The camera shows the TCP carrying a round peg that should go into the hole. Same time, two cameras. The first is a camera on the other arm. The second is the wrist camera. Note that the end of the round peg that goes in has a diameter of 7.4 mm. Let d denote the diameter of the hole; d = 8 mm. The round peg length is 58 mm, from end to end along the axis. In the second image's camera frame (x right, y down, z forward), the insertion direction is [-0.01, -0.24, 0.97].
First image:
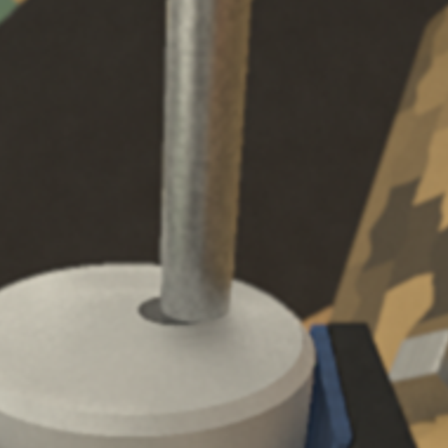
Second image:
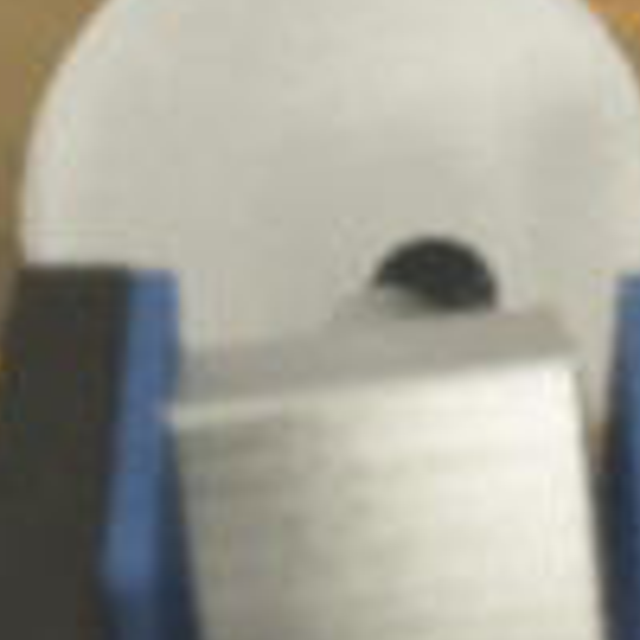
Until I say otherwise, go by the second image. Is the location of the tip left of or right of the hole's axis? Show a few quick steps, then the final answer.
Tip at (385, 347), hole at (433, 303)
Gap along the axis ≈ 1.8 mm
Pushed straight in, it lands at (385, 343)
Its miss has a component of 47.9 px left
Scale that way ≈ 16.79 px/mm
Offset = 47.9 / 16.79 = 2.9 mm
Final answer: Left
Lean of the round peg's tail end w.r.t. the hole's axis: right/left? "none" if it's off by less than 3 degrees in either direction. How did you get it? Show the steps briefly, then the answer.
Tip at (385, 347)
50 mm back along its center line: (393, 544)
If it were straight, that would be at (393, 544)
The difference has a component of 0.0 px left
At about 24.74 px/mm, that's 0.0 / 24.74 = 0.0 mm
Its tail end leans asin(0.0 / 50) = 0° that way
Final answer: none
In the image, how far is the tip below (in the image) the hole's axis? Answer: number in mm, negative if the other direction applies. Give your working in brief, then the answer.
Tip at (385, 347), hole at (433, 303)
Gap along the axis ≈ 1.8 mm
Pushed straight in, it lands at (385, 343)
Its miss has a component of 40.0 px down in the image
Scale that way ≈ 16.68 px/mm
Offset = 40.0 / 16.68 = 2.4 mm
Final answer: 2.4
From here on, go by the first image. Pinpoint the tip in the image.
(195, 307)
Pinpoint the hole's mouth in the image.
(174, 310)
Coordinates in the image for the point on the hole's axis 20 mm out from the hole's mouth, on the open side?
(180, 123)
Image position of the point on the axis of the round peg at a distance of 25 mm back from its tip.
(206, 57)
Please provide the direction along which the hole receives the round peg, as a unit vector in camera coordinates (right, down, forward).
[0.00, 0.86, 0.52]
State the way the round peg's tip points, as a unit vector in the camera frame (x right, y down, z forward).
[0.00, 0.86, 0.52]
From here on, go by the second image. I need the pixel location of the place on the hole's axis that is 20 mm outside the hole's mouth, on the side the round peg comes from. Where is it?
(442, 357)
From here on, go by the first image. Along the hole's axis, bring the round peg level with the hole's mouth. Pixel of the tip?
(194, 322)
